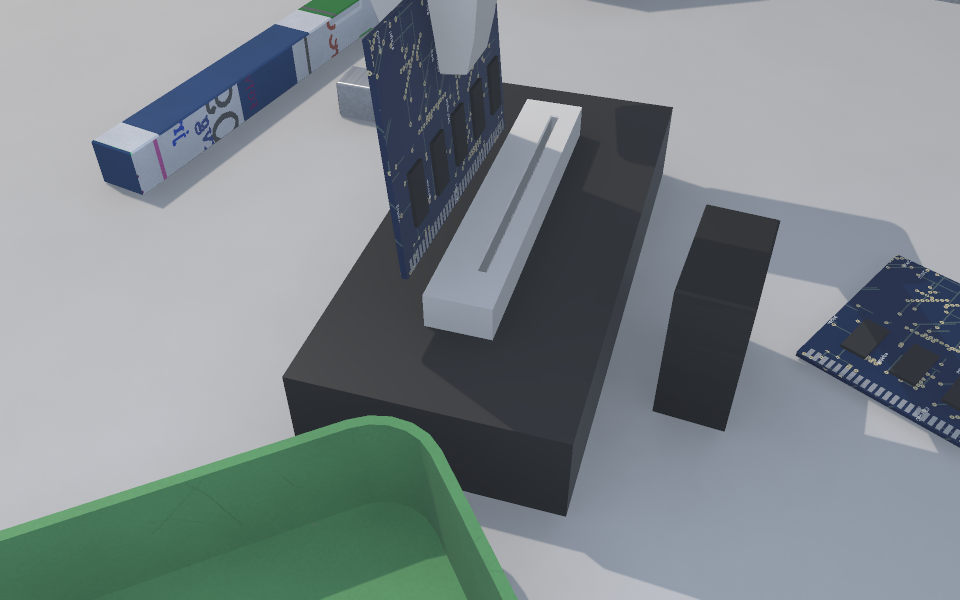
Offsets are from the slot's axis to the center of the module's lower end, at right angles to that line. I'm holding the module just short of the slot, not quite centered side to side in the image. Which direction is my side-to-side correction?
Rightward.

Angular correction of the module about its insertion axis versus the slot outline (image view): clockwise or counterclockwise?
counterclockwise

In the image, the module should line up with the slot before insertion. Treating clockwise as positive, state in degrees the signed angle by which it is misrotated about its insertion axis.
+2°

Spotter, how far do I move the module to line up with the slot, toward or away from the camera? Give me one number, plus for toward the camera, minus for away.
-8.0 mm

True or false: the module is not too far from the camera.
True

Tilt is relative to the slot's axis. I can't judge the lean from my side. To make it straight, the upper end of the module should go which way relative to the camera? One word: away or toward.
toward

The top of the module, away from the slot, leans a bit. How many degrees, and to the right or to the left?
4° to the left

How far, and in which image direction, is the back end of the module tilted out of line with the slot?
4° to the left
